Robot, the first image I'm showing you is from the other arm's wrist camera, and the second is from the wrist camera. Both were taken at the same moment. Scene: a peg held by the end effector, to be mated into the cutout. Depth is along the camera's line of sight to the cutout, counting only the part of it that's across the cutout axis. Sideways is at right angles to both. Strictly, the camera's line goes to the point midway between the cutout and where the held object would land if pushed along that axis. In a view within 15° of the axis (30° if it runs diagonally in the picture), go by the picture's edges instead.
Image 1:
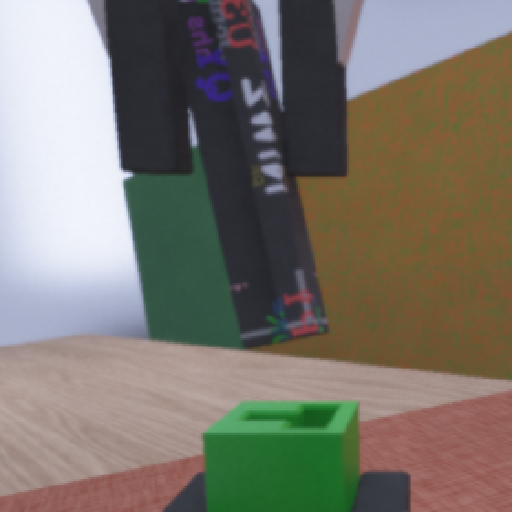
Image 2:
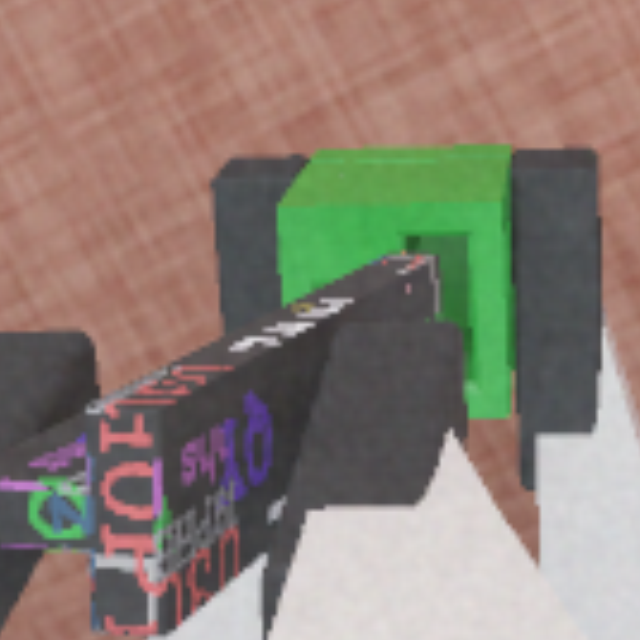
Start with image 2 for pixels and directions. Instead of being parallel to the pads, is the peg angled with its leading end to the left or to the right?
Right
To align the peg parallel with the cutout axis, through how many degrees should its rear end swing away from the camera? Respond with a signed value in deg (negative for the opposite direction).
2
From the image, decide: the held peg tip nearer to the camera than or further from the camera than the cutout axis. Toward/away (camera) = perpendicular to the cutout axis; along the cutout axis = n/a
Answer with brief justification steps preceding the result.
Image 2: leading end at (371, 325), cutout at (394, 313)
Image 1: leading end at (285, 341), cutout at (287, 415)
Let g be the gap along the axis, d the offset away from image 2's camera, and s the offset to the right in image 2
s ≈ -1.3 mm
In image 2 it looks 1.4 mm out along the axis: 0.31 g + 0.95 d + 0.01 s = 1.4
In image 1 it looks 10.9 mm out along the axis: 0.97 g - 0.2 d - 0.14 s = 10.9
Solving: g = 10.6 mm, d = -2.0 mm
Answer: Nearer
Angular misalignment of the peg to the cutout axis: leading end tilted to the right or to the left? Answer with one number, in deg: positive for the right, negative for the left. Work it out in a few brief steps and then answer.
Leading end at (371, 325)
30 mm back along its center line: (214, 421)
If it were straight, that would be at (313, 476)
The difference has a component of 112.8 px to the left
At about 16.53 px/mm, that's 112.8 / 16.53 = 6.8 mm
Its rear end leans asin(6.8 / 30) = 13° that way, so its leading end points to the right
Answer: 13
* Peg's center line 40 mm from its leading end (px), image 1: (224, 67)
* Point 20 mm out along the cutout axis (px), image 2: (365, 395)
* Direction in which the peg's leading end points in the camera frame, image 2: [0.24, -0.07, 0.97]
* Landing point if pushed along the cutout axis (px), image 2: (386, 286)
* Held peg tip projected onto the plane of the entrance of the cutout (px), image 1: (288, 411)
